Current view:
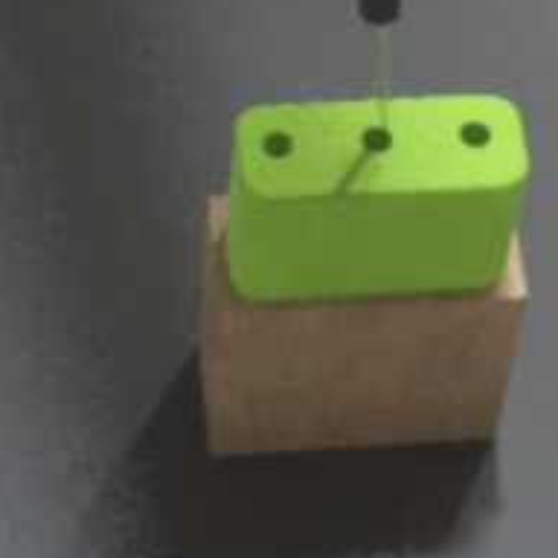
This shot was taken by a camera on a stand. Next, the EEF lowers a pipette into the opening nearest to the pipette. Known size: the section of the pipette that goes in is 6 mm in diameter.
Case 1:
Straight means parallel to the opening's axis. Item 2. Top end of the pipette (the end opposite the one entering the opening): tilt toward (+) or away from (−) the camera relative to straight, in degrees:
-4°
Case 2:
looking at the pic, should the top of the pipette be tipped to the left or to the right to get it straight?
right
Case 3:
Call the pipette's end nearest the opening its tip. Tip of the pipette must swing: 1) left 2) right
1
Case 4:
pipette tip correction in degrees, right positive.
-6
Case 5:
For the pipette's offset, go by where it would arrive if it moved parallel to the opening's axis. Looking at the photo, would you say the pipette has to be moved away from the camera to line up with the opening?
No
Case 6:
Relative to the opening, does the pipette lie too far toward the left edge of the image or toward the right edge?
It lies too far toward the right edge.
